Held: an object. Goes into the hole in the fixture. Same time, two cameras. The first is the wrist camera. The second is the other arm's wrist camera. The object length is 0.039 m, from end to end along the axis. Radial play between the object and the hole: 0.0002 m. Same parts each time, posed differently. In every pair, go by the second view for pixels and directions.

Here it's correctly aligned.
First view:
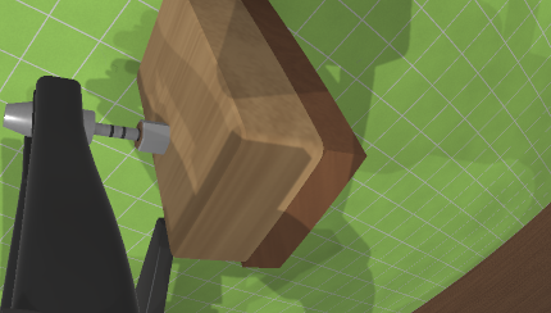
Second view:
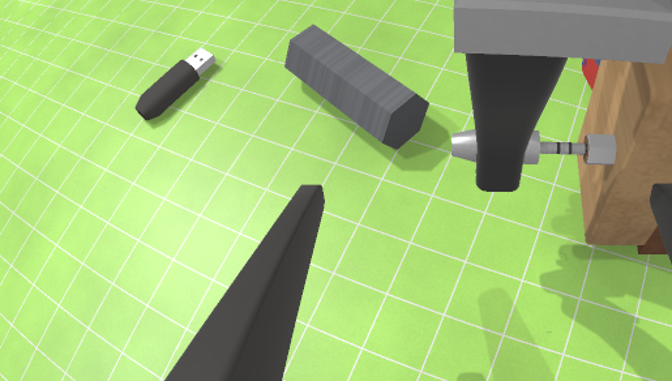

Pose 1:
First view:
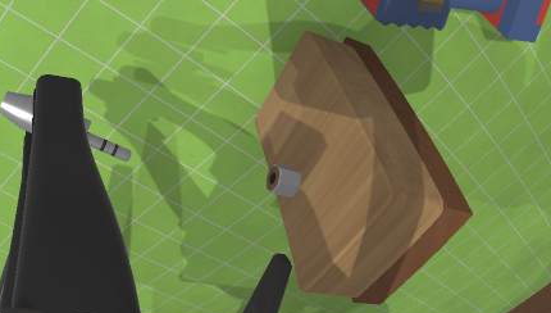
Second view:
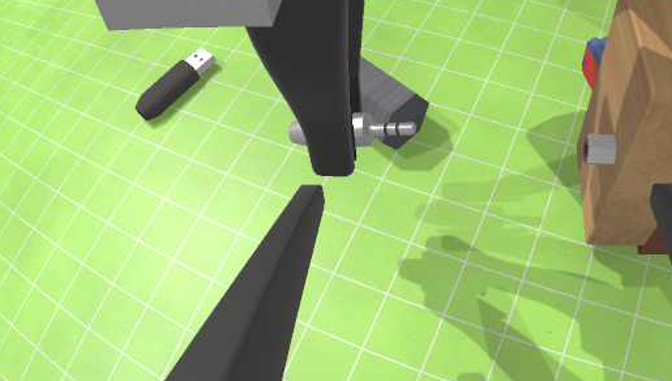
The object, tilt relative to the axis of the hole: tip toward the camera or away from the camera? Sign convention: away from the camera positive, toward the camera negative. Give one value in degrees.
-11
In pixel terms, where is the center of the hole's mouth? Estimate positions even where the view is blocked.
[585, 149]
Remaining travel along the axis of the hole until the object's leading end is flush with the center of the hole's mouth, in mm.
49.1 mm

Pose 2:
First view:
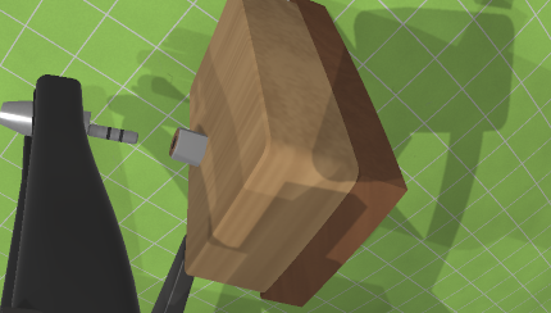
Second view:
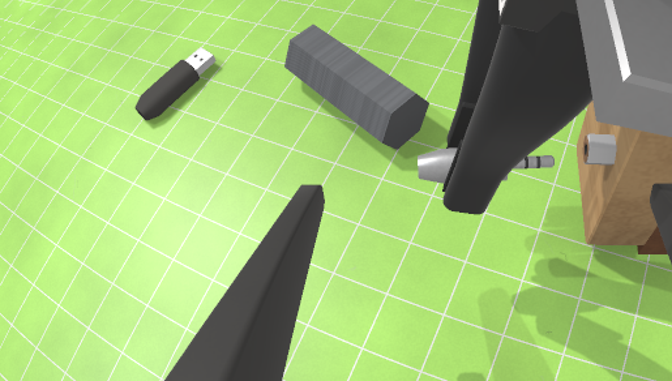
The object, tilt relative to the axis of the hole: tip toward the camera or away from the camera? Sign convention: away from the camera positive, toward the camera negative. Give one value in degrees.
5
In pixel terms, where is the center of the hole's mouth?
[585, 149]
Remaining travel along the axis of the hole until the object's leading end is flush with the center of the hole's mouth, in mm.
9.6 mm

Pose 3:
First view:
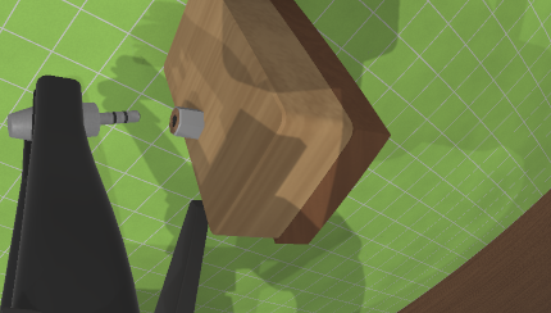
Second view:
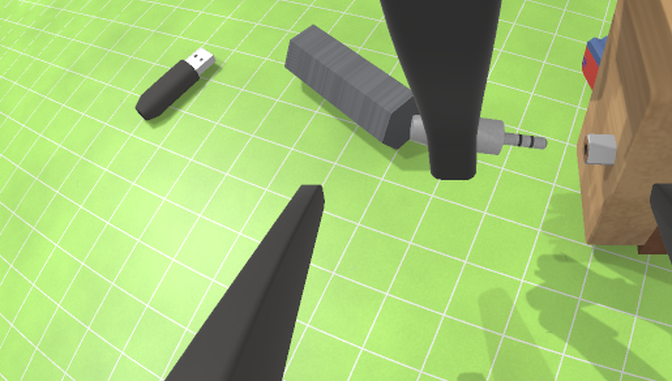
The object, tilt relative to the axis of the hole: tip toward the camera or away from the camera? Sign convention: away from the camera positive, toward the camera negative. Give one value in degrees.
13
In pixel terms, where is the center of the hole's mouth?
[585, 149]
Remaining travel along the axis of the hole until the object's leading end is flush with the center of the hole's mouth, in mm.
12.0 mm

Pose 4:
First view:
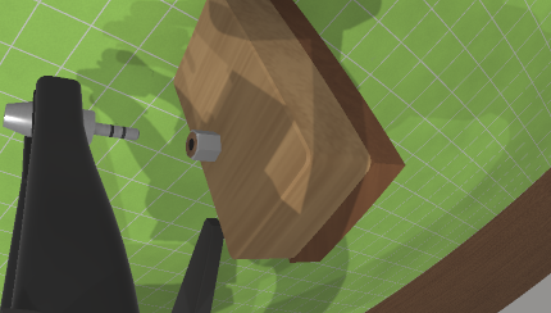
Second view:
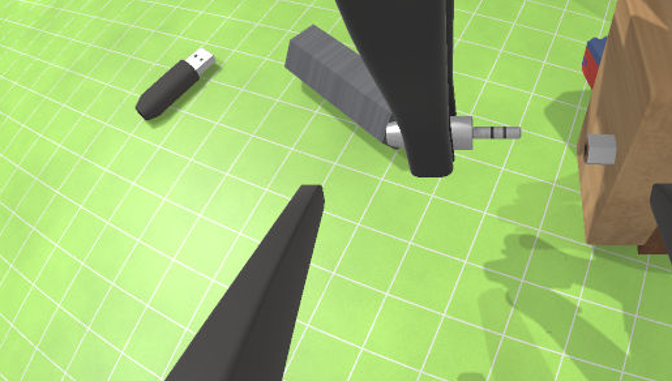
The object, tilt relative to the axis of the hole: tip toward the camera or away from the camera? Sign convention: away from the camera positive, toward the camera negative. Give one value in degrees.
-3
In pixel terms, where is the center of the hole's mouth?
[585, 149]
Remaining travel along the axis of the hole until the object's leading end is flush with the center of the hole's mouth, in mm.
19.1 mm

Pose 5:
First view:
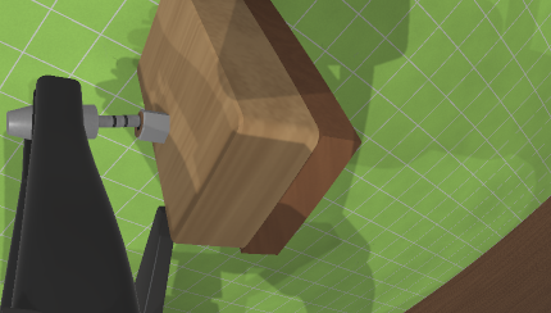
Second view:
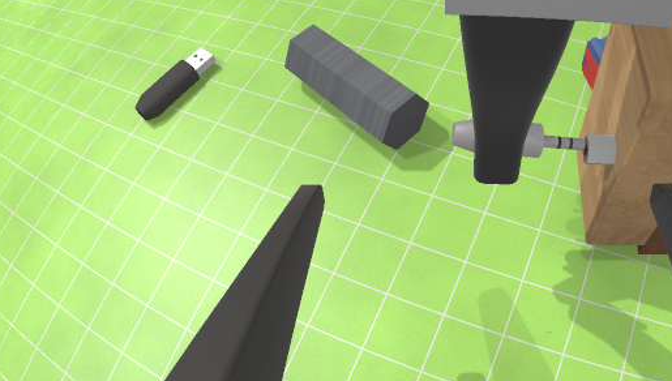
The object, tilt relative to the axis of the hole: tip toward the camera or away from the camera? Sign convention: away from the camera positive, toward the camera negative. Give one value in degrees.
10
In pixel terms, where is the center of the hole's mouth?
[585, 149]
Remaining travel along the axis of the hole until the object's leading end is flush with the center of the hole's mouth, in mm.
0.4 mm
